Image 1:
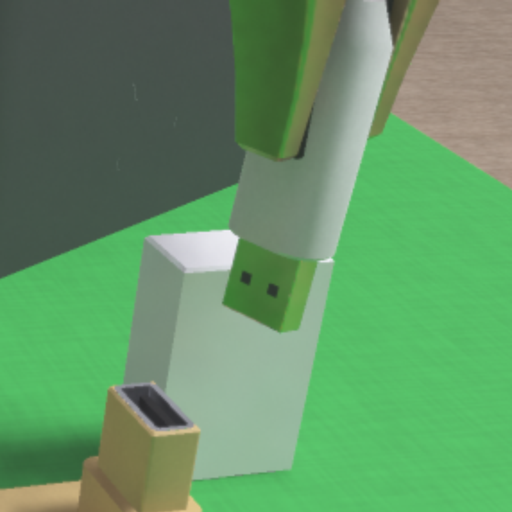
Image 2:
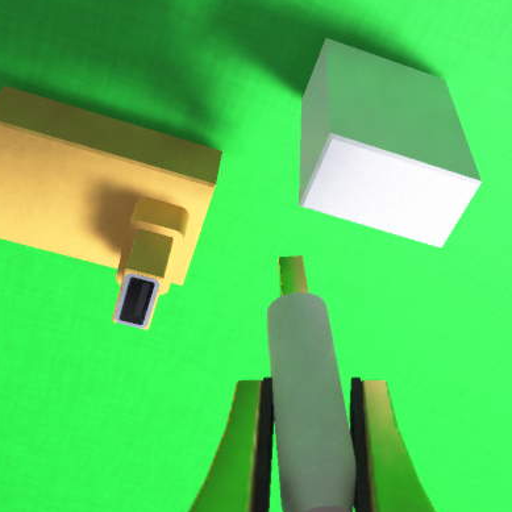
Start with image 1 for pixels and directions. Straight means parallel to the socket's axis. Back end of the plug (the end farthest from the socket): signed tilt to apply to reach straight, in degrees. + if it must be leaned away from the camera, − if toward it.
-5°
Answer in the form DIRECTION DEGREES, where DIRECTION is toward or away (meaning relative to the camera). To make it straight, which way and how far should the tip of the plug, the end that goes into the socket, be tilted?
away 5
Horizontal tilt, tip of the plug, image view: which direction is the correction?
Right
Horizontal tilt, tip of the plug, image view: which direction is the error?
Left
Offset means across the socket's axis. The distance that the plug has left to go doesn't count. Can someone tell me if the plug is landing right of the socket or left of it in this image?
It's landing right of it.
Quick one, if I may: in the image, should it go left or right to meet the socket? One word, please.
left
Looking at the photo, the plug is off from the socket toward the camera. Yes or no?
No
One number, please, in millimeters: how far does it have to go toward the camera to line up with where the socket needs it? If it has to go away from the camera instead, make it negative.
+29.2 mm
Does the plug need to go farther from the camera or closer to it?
Closer to the camera, by 29.2 mm.
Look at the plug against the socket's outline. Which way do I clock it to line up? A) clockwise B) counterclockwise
A
